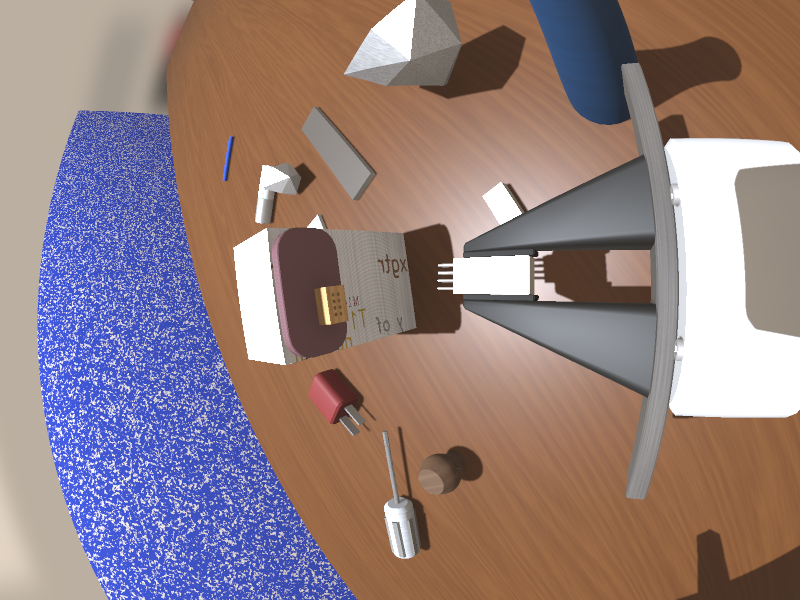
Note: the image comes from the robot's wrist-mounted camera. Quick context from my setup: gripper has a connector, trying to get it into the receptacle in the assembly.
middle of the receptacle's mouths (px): (337, 304)
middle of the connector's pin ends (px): (440, 277)
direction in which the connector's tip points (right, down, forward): [-0.79, -0.02, 0.61]
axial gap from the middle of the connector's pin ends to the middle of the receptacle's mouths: 40 mm
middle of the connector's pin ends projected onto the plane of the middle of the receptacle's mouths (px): (359, 289)
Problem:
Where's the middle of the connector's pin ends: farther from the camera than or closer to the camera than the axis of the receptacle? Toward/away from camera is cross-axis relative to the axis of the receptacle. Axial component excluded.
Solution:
farther
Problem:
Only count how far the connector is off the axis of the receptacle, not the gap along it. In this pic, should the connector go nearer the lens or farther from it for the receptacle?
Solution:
Nearer
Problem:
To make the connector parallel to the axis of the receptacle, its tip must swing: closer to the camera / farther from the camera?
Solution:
farther
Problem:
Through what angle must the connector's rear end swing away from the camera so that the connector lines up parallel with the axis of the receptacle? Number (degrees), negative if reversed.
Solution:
-2
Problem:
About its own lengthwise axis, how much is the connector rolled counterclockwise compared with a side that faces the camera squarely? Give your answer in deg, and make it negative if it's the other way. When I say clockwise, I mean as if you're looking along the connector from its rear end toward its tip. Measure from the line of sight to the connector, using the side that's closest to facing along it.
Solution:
-4
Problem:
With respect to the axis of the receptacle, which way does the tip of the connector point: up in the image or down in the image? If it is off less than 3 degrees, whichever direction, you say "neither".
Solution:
up
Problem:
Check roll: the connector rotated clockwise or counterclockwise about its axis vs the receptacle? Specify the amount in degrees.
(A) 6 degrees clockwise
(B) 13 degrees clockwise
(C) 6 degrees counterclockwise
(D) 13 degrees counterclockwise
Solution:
A
